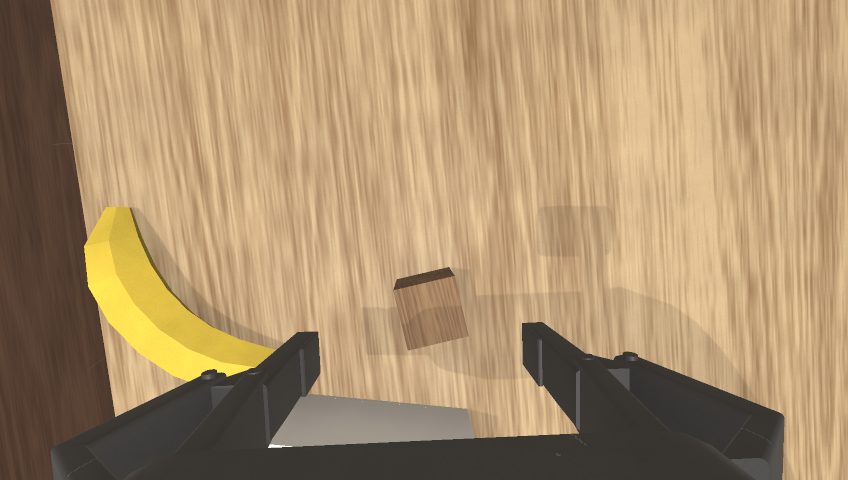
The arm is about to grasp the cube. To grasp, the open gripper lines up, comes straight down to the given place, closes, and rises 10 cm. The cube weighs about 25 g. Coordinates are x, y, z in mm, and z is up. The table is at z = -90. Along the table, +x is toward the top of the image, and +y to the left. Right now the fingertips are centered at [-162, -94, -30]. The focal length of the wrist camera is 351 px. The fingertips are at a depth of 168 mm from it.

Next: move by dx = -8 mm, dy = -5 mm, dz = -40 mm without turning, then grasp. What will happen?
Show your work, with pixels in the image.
Open fingertips: [346, 339] and [509, 332]
Their height above the table: 20 mm
Way in: clear.
The fingers overlap it by 15 mm from their tips.
Width at the pads: 35 mm
Once gripped, the pads press on it about 5° from head-on.
Weight: about 25 g
Center of mass: [430, 305], 14 mm horizontally from the middle of where it's gripped
The pads can hold that.
Answer: It's held firmly, and lifts cleanly.

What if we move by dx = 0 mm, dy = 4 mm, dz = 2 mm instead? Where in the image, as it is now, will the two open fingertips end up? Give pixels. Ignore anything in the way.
[310, 354] and [515, 345]
